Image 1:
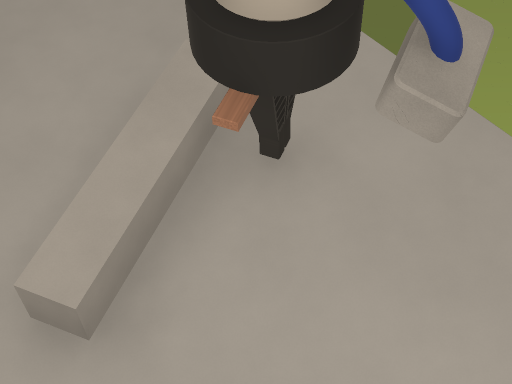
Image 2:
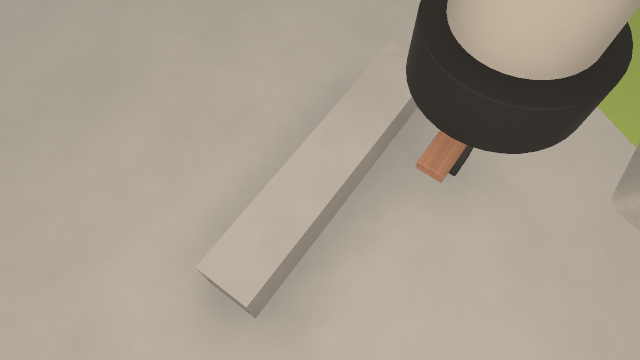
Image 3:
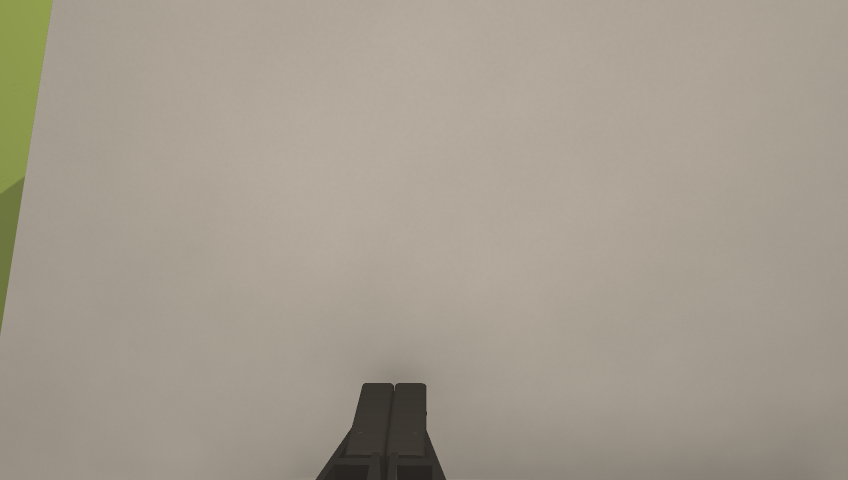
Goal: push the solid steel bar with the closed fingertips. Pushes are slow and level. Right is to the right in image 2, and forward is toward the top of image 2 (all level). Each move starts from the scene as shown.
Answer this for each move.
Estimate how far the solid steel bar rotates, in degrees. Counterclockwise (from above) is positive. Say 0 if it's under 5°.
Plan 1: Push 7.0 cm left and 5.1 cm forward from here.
29
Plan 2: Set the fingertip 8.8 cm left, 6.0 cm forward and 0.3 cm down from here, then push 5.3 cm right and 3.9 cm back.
-22
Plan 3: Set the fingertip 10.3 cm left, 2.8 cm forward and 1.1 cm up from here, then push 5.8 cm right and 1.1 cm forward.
-12
